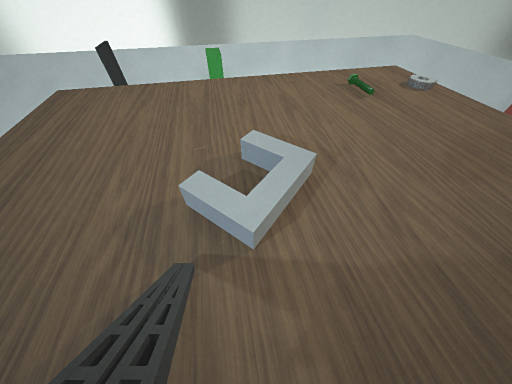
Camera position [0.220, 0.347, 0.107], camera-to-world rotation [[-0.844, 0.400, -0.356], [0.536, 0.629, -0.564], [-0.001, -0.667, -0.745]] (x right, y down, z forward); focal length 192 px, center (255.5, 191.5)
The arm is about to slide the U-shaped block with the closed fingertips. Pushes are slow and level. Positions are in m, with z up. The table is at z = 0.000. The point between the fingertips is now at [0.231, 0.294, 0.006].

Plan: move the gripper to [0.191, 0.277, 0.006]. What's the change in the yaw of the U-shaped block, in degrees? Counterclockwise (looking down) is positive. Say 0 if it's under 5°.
0

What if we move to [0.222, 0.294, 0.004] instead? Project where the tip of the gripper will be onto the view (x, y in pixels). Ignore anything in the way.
[201, 258]

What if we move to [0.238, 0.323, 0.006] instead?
[191, 333]
